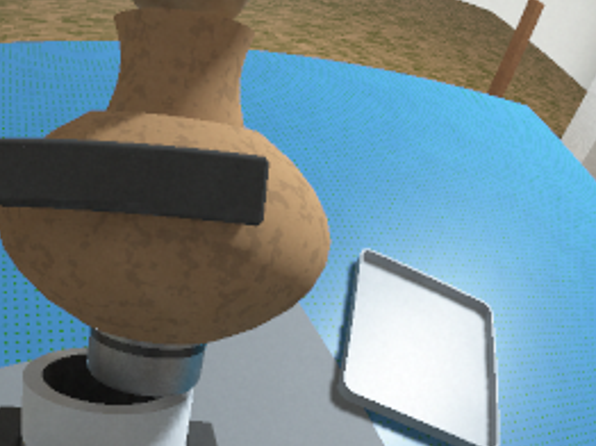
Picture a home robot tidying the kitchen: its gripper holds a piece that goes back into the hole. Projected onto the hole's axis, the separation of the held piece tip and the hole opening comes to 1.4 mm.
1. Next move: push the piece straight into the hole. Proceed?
No. Tilt the piece's back end 2° left, pivoting on its leading end. Move the piece 5.9 mm left. Then push it straight in.
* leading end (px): (143, 372)
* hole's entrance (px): (108, 376)
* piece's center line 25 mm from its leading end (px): (162, 227)
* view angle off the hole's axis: 68°
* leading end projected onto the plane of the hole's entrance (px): (142, 379)
